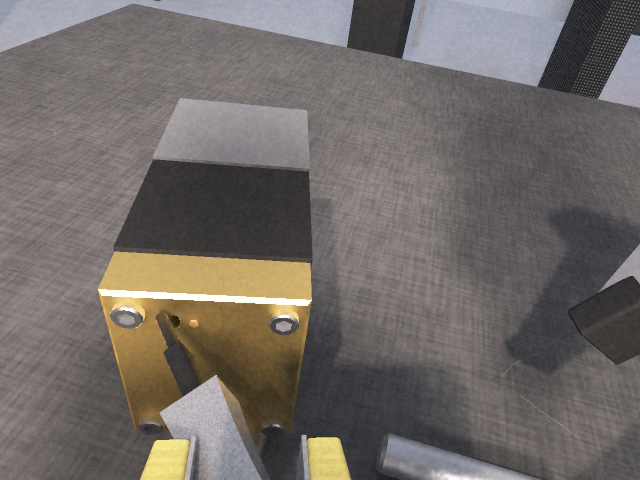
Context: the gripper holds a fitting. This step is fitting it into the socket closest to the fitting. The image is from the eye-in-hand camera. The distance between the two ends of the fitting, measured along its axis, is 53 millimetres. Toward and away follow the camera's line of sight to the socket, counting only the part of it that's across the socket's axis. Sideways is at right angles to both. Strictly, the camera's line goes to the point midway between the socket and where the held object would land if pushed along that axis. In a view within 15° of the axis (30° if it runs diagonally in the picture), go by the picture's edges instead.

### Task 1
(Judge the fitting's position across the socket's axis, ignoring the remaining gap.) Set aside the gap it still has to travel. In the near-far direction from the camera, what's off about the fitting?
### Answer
It's too near the camera.
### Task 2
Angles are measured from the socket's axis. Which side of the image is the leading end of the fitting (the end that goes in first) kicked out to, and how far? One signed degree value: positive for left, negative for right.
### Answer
25.9°
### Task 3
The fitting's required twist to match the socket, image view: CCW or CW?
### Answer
CW
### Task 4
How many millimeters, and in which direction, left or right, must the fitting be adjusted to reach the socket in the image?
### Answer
2.3 mm, right
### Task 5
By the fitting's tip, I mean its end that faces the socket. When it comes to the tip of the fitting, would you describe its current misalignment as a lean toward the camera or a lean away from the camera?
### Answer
Away
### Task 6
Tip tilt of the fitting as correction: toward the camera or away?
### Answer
As correction, the tip should be tilted 12.4° toward the camera.
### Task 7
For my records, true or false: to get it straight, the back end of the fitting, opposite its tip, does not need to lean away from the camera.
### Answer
False
